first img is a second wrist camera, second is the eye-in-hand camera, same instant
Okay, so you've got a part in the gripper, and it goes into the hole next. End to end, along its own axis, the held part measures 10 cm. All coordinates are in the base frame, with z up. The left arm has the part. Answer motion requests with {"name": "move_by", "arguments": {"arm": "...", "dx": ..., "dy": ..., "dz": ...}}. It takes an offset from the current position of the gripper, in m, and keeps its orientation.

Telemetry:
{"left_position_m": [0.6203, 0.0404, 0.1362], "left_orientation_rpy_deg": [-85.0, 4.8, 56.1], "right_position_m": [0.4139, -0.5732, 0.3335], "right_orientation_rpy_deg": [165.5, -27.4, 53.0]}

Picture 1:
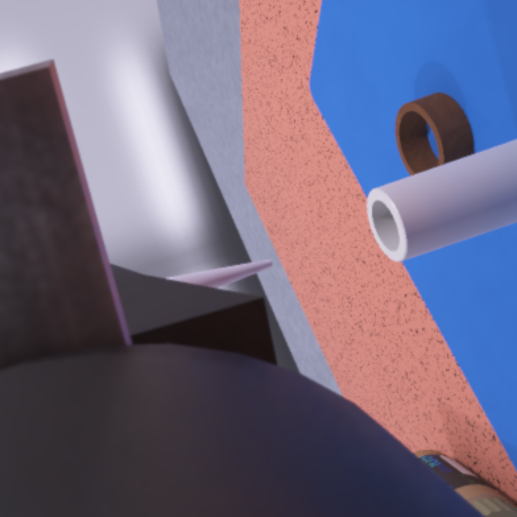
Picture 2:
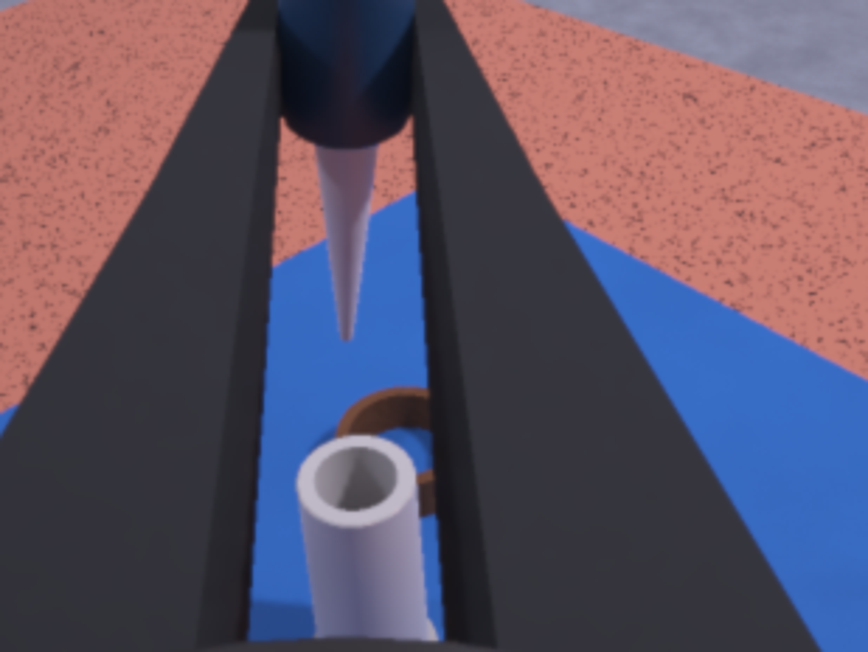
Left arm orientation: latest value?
[-85.0, 4.8, 56.1]

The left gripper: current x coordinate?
0.6203
